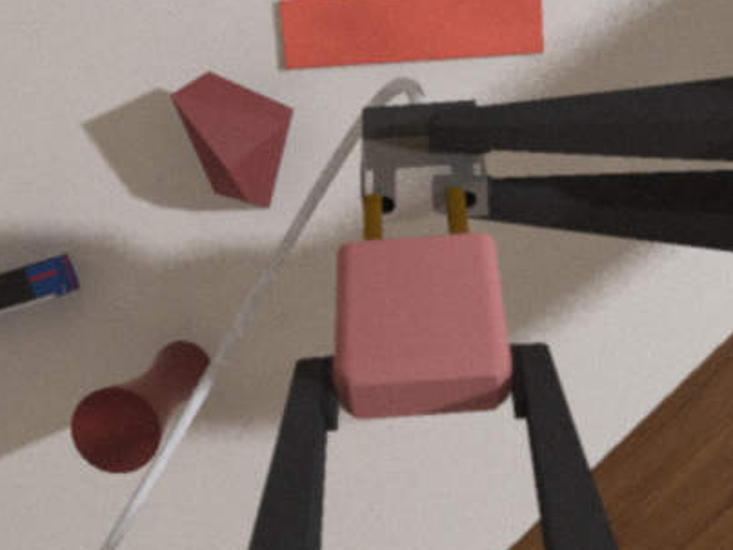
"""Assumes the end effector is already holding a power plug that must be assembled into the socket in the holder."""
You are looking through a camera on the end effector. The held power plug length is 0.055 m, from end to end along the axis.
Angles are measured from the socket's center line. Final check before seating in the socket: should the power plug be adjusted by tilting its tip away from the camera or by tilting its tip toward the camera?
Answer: It should be adjusted by tilting its tip 6° away from the camera.
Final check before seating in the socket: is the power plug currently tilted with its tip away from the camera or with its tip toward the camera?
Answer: It is tilted with its tip 6° toward the camera.
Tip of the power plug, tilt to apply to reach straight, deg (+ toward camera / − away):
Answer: -6°
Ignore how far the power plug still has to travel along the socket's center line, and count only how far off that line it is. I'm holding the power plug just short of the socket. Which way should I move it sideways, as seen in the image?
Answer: Right.
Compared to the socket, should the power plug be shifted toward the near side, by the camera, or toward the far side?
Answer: Toward the far side, 2.5 mm.
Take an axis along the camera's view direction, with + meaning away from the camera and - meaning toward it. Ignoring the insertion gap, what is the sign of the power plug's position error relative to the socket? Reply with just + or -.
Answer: -
